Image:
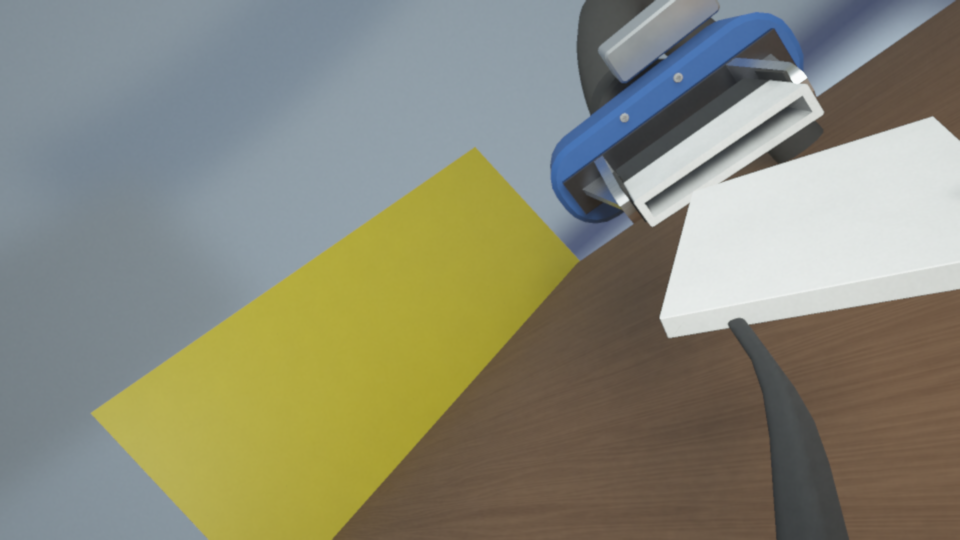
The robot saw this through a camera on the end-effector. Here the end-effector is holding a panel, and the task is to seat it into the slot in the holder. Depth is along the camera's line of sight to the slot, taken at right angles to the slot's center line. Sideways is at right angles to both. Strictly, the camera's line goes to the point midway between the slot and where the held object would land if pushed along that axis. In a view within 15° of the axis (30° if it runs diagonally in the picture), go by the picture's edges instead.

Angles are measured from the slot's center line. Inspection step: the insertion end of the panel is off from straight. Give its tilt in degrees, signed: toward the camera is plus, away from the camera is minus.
-12°

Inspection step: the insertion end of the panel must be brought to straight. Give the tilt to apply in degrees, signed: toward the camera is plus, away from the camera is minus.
12°

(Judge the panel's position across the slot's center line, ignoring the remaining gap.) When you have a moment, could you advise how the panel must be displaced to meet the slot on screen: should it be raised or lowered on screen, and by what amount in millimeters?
Lowered, 9 mm

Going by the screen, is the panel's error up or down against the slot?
The error is up on the screen.

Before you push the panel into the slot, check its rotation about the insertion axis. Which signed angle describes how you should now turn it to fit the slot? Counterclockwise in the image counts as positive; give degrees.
+12°

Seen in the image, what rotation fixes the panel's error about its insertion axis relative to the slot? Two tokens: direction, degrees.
anticlockwise 12

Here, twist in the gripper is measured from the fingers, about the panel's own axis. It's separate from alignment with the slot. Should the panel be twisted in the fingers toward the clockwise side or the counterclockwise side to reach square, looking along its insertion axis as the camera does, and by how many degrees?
the counterclockwise side, 14 degrees

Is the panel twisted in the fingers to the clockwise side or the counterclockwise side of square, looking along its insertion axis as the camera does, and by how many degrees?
the clockwise side, 14 degrees

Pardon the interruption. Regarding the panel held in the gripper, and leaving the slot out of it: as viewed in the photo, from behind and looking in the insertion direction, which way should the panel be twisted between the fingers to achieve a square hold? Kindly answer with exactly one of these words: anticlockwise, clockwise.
anticlockwise

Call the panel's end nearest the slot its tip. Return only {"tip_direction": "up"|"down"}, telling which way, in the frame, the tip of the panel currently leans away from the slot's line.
{"tip_direction": "up"}

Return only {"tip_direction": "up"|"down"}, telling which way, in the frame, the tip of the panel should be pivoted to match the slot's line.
{"tip_direction": "down"}

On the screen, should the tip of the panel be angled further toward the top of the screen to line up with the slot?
No

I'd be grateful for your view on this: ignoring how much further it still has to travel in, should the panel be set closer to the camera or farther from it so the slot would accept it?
closer

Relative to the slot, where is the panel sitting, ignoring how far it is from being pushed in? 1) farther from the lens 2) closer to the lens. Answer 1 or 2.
1
